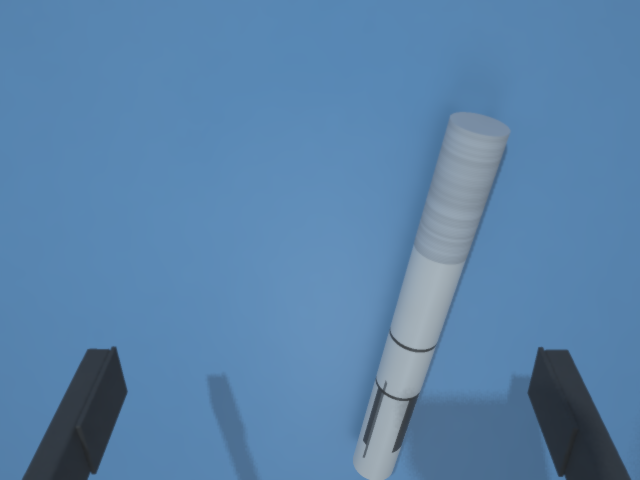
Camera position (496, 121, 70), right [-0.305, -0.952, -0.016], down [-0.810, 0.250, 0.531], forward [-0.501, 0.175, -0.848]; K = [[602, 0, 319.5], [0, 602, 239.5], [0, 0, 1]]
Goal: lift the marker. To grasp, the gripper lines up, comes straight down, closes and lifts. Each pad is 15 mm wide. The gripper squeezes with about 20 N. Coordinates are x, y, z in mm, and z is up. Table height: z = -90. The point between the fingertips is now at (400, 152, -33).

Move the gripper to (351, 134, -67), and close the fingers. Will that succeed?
No
